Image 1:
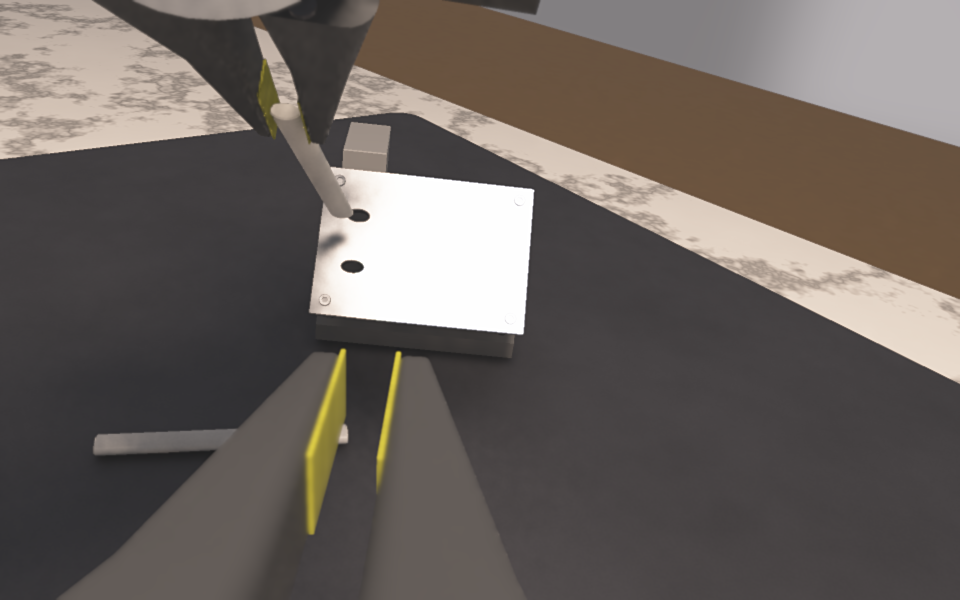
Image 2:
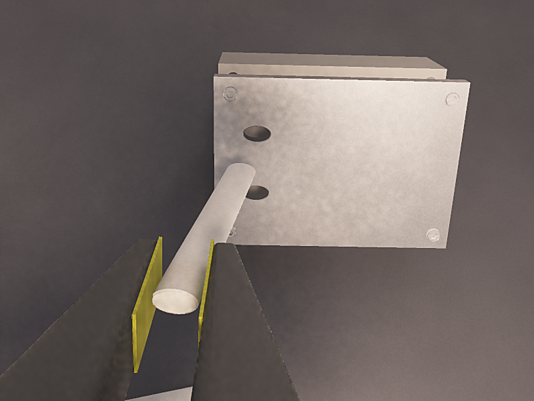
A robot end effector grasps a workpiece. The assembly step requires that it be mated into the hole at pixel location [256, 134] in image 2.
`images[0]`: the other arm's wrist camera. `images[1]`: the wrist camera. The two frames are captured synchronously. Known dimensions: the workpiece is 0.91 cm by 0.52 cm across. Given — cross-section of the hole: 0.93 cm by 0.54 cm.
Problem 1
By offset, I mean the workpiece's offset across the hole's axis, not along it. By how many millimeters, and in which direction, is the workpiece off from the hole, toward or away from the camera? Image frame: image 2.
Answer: 6.0 mm away from the camera
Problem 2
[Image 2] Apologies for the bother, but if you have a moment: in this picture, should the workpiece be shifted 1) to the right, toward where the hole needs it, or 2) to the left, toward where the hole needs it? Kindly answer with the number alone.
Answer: 1
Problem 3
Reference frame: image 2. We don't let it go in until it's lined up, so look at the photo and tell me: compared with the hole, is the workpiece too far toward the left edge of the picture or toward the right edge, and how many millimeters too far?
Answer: Toward the left edge, 4.6 mm
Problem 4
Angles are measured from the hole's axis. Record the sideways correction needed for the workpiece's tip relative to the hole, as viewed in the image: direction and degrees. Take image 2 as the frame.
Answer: Left, 7°
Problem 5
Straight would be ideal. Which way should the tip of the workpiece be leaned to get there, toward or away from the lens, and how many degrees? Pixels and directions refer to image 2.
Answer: Toward the lens, 2°
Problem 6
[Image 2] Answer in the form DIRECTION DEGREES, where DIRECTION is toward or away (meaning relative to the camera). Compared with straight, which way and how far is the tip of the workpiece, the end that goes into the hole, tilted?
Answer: away 2
